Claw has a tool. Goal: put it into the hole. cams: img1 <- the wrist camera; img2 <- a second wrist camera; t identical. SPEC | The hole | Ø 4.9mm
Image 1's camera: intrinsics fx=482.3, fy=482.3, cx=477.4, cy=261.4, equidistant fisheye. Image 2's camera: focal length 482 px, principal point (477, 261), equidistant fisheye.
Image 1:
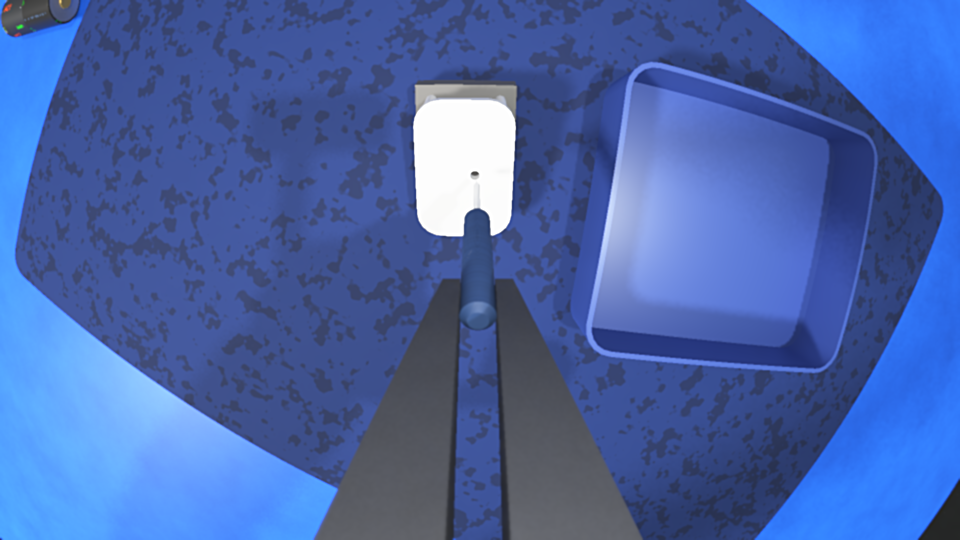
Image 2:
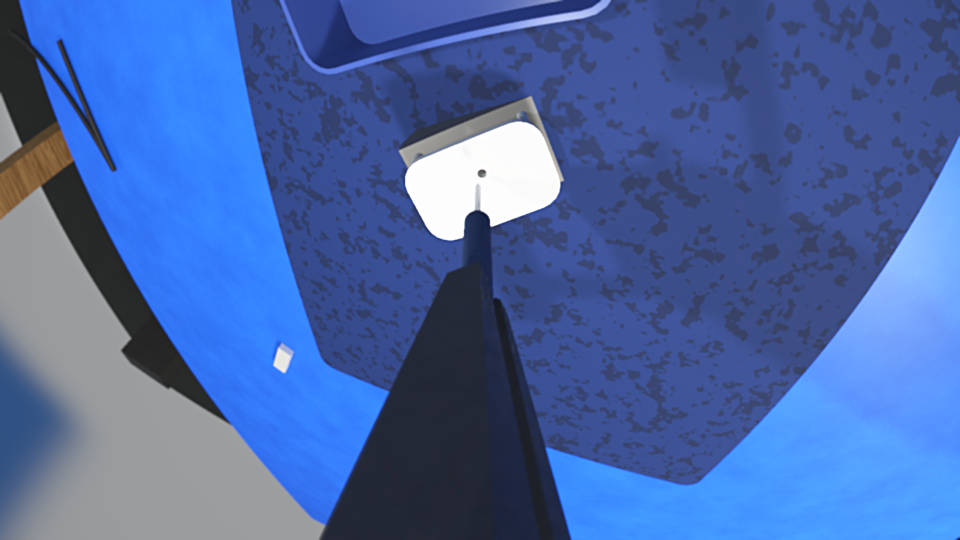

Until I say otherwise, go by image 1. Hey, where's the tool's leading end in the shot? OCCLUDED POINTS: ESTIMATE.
(476, 181)

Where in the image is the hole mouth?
(474, 175)

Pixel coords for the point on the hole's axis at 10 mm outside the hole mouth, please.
(474, 184)

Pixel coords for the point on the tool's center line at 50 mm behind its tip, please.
(477, 241)

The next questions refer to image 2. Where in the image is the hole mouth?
(482, 173)

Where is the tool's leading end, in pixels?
(478, 182)

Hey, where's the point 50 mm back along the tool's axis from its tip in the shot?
(477, 243)

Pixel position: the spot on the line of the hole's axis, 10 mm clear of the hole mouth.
(482, 182)

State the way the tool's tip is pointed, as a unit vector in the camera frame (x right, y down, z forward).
[0.01, -0.54, 0.84]

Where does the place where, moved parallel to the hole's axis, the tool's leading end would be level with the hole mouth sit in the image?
(478, 173)

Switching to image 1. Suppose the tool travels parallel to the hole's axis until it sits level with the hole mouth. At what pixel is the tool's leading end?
(476, 172)

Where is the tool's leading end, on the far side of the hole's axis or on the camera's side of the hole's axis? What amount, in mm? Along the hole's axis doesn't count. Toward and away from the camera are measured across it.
Camera's side, 1.6 mm

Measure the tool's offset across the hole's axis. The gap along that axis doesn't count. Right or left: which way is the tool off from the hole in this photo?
It's off to the right.

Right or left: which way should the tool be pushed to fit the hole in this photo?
It should be pushed to the left.
